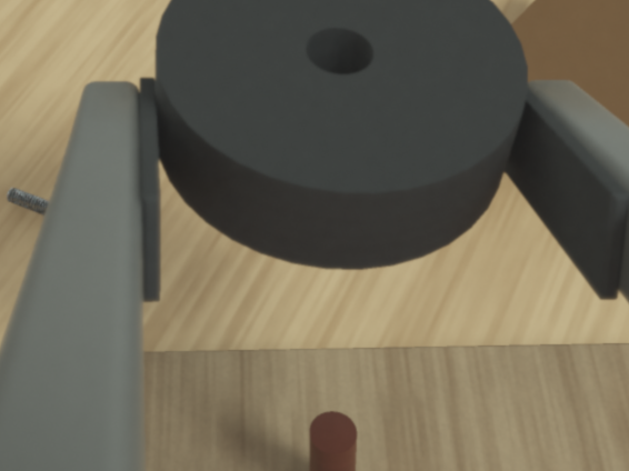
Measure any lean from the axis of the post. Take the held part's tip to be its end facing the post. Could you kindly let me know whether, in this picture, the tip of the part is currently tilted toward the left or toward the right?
The tip is tilted toward the left.
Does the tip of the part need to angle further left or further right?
Further right
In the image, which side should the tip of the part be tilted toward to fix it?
Right
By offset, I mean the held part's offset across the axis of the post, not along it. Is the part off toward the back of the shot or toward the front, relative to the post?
Toward the back
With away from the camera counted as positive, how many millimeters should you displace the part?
-13.5 mm
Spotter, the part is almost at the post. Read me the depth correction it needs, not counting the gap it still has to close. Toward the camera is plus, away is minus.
+13.5 mm
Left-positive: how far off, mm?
1.3 mm
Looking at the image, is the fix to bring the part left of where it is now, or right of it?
The fix is to bring it right.
